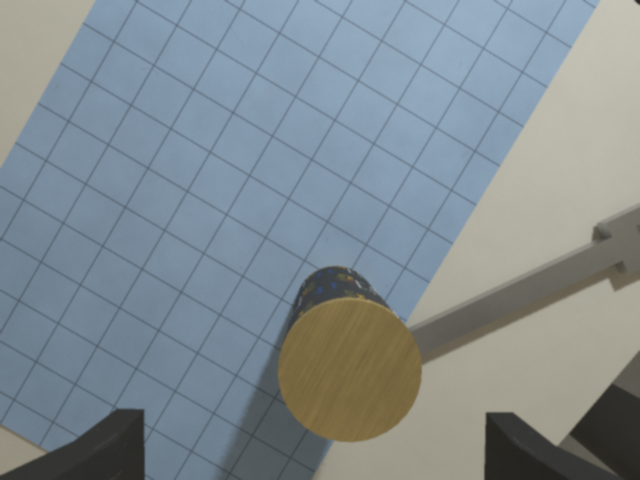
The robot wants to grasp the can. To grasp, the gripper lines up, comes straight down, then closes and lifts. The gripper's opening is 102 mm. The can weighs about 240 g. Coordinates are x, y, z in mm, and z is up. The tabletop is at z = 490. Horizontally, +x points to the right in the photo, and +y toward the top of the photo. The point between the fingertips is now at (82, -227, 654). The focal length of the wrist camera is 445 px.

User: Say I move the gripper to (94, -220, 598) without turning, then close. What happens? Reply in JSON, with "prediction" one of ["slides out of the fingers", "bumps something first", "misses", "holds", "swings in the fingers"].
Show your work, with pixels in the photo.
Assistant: Open fingertips: (224, 364) and (463, 367)
Their height above the table: 108 mm
Way in: clear.
The fingers overlap it by 26 mm from their tips.
Width at the pads: 52 mm
Once gripped, the pads press on it head-on.
Weight: about 240 g
Center of mass: (340, 328), 6 mm horizontally from the middle of where it's gripped
The pads can hold that.
Answer: {"prediction": "holds"}
